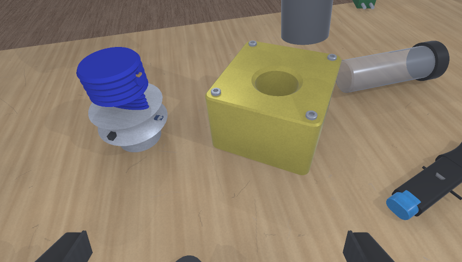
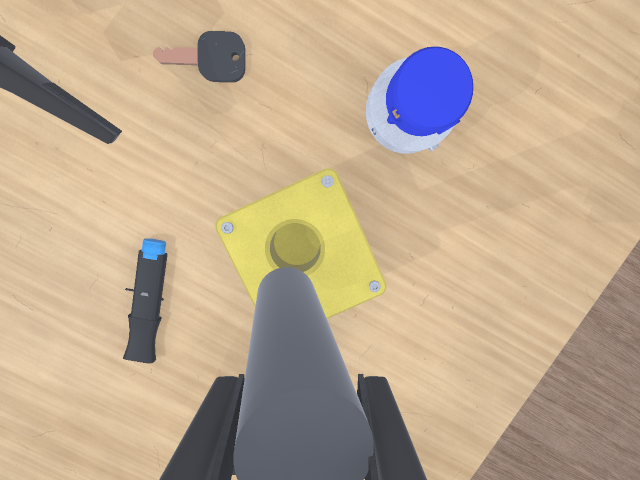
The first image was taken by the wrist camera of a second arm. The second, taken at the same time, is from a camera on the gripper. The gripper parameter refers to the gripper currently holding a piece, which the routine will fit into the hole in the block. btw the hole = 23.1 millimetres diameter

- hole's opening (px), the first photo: (276, 79)
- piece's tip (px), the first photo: (304, 34)
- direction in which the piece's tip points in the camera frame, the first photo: [0.12, 0.75, 0.66]
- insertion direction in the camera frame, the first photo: [0.05, 0.69, 0.72]
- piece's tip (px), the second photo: (286, 295)
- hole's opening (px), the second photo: (295, 249)
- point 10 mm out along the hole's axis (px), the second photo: (293, 253)
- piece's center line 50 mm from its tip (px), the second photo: (293, 352)
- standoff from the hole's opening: 20.5 mm
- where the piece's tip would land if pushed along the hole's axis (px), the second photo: (289, 281)
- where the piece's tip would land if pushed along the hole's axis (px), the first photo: (299, 70)
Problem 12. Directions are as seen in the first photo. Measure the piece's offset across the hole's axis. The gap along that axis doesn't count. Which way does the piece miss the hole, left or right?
right
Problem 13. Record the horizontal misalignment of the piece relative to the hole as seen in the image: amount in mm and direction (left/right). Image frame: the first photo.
11.0 mm right
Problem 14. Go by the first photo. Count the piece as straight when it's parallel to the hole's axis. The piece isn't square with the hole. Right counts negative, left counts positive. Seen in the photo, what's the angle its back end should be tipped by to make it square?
-4.9°
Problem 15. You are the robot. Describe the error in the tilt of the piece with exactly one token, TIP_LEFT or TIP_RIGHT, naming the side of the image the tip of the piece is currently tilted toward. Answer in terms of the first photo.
TIP_RIGHT
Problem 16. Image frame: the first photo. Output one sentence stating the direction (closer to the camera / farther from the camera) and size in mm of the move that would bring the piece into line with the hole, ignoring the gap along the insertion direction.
Move it 10.5 mm closer to the camera.
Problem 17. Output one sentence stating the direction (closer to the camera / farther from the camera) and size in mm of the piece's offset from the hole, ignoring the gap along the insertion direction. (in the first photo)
The piece is 10.5 mm farther from the camera.
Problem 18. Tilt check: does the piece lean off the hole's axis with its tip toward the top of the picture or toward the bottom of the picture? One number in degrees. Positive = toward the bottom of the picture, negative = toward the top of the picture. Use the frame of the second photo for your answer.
-0.4
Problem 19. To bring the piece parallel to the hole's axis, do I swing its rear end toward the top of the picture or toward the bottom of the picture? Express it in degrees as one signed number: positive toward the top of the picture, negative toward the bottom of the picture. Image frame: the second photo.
+0.4
